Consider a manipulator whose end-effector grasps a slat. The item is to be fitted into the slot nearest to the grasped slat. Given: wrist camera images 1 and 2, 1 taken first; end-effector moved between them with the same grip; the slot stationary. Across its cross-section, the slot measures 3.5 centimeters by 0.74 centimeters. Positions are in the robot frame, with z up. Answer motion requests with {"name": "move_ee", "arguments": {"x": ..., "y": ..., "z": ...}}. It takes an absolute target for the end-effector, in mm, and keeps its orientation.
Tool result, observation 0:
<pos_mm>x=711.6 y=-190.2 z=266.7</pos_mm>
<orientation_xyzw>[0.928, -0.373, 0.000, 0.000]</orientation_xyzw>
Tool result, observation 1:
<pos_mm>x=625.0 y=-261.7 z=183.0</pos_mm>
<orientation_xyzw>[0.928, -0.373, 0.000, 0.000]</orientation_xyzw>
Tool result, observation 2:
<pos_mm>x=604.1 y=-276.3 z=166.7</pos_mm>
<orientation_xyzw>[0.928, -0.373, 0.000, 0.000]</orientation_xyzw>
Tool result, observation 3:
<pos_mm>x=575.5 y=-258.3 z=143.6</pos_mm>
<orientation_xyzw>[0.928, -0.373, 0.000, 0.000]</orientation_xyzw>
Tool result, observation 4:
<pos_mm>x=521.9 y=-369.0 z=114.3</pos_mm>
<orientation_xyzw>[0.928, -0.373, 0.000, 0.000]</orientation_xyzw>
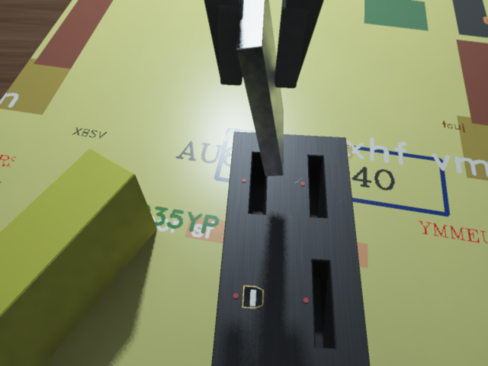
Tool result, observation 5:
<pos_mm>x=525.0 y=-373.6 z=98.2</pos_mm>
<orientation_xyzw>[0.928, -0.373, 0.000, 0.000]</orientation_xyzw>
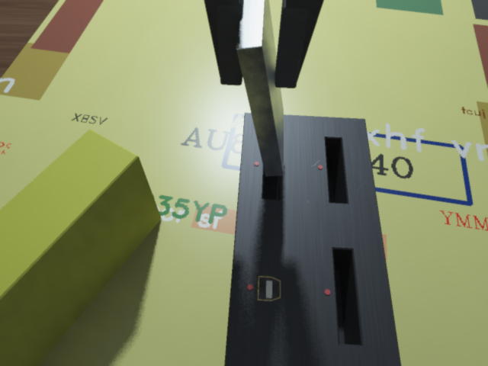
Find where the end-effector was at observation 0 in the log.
x=711.6 y=-190.2 z=266.7
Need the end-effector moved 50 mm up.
{"name": "move_ee", "arguments": {"x": 525.0, "y": -373.6, "z": 148.2}}
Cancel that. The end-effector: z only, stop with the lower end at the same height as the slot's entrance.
{"name": "move_ee", "arguments": {"x": 525.0, "y": -373.6, "z": 82.1}}
